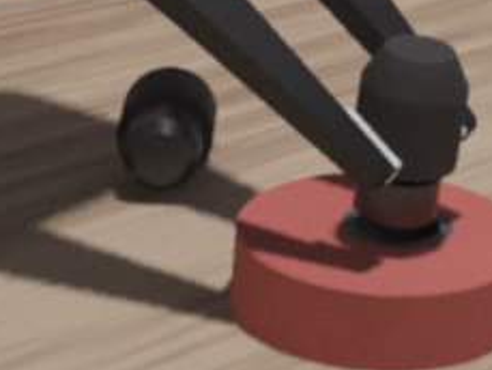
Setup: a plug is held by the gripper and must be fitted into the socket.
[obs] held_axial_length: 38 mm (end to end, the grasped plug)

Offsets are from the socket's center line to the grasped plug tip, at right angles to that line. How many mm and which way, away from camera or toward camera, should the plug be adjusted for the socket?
5.2 mm away from the camera.

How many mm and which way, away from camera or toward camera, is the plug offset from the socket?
5.2 mm toward the camera.

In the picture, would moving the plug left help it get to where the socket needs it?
No

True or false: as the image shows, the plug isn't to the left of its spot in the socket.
False

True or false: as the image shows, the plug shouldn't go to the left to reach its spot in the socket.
True

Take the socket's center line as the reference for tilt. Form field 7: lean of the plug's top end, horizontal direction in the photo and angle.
Right, 4°

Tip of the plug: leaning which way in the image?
Left

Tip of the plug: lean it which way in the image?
Right

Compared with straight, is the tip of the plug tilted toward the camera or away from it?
The tip is tilted 3° away from the camera.

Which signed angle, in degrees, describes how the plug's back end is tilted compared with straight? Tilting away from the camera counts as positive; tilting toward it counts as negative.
-3°
